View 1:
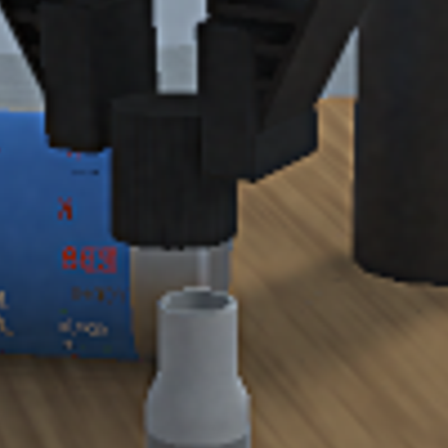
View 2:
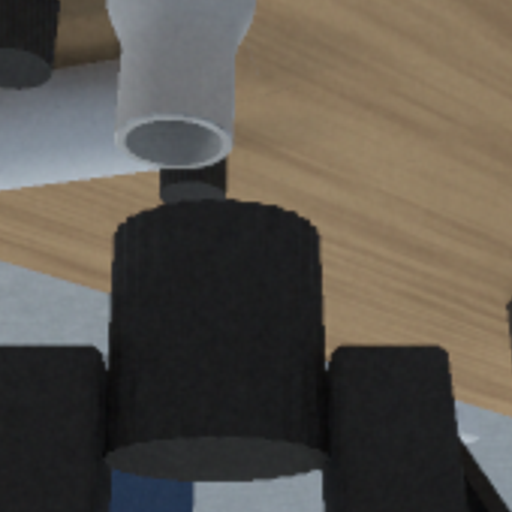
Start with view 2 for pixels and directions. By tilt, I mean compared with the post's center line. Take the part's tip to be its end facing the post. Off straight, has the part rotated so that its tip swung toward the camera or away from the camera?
Toward the camera
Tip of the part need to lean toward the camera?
No
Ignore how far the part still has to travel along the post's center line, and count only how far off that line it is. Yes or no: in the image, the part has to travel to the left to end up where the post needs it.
Yes
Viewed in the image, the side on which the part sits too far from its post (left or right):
Right
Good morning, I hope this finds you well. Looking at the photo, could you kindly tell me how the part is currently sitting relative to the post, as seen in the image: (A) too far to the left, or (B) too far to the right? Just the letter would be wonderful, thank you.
B
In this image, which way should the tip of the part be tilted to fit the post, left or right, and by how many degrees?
Right, 2 degrees
